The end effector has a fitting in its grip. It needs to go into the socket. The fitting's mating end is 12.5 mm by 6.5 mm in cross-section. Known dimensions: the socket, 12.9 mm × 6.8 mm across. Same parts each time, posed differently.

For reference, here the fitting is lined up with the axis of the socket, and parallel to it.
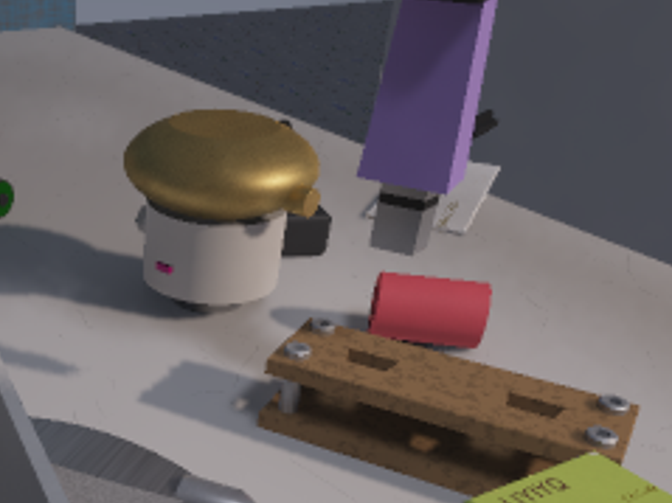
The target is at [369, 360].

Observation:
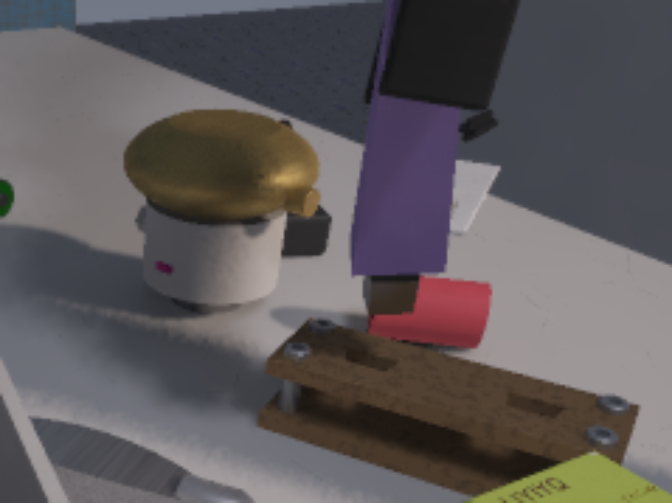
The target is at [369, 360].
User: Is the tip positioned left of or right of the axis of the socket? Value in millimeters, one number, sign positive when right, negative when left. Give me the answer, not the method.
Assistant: 1.8
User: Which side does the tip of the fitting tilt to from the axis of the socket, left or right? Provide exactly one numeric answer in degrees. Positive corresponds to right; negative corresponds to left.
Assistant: 4
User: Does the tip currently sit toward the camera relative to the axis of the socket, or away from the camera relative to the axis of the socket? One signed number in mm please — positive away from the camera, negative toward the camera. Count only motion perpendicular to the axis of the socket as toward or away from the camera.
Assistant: -1.0
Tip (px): [390, 304]

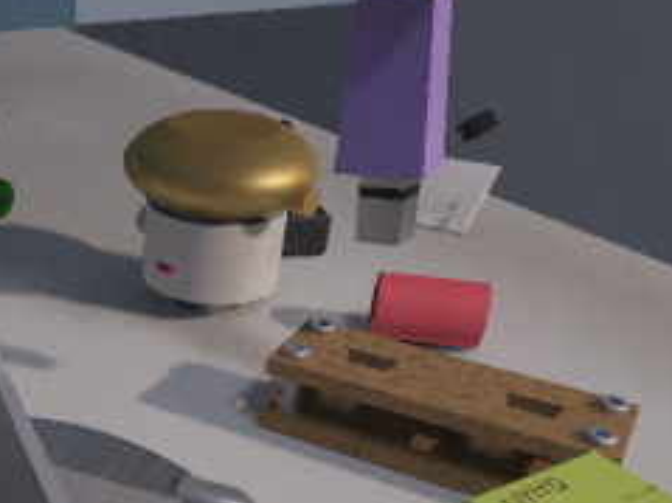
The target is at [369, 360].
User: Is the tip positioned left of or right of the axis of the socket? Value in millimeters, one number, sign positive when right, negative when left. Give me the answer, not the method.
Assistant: -3.2
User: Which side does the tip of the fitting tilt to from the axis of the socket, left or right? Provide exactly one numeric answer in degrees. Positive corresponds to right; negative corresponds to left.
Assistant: 6
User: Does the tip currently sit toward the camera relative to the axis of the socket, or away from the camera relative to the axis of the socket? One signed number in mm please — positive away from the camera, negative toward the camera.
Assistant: 1.0
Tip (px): [381, 239]

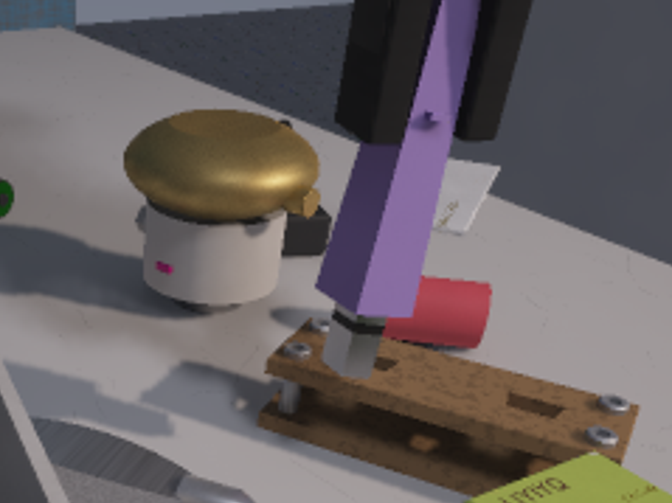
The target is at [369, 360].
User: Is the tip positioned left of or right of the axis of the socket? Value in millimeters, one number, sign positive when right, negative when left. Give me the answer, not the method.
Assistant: -5.5
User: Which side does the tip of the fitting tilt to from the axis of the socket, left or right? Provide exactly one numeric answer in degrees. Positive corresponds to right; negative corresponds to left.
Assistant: -3
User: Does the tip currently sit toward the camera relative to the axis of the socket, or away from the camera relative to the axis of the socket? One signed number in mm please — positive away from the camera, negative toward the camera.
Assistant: -17.6
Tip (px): [343, 368]
